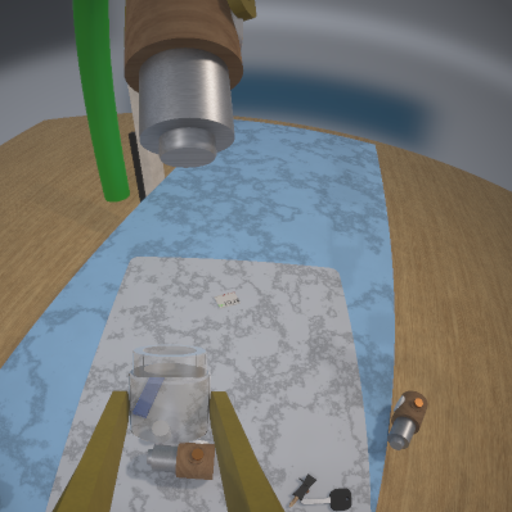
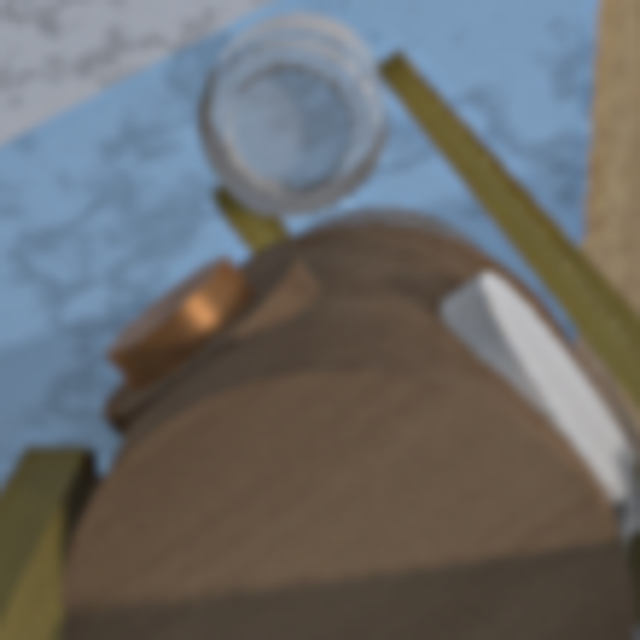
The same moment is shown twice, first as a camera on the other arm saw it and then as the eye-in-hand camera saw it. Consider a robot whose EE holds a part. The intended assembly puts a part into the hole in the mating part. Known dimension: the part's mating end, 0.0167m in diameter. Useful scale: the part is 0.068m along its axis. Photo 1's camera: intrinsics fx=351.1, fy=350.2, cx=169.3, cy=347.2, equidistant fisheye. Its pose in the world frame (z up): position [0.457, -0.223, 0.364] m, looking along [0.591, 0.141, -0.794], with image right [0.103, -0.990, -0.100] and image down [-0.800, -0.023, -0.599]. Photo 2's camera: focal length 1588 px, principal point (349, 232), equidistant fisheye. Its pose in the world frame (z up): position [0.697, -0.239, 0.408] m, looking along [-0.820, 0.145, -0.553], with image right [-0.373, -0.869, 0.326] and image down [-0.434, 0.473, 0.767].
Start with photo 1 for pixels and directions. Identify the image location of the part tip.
(187, 158)
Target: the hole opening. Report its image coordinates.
(169, 350)
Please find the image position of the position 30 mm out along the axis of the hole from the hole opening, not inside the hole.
(170, 258)
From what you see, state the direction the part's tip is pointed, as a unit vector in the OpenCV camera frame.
[0.03, 0.99, 0.14]
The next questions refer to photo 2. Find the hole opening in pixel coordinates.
(289, 133)
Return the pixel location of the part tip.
(384, 322)
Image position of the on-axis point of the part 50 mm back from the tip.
(360, 525)
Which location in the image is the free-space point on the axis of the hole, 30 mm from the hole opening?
(276, 180)
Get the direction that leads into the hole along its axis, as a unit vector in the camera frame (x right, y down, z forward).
[0.02, -0.25, 0.97]
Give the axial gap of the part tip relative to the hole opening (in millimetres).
59 mm
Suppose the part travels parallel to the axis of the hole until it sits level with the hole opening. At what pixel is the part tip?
(382, 193)
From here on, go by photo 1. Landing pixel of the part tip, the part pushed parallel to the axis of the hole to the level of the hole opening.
(186, 358)
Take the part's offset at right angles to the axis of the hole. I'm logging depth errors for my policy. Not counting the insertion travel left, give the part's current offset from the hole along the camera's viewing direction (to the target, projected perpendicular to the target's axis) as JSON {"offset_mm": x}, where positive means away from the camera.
{"offset_mm": -15}
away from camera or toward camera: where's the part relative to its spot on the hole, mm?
toward camera, 15 mm
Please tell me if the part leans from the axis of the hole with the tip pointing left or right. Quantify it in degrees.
right, 1.9°
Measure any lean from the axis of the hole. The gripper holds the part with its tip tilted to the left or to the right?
The tip is tilted to the right.
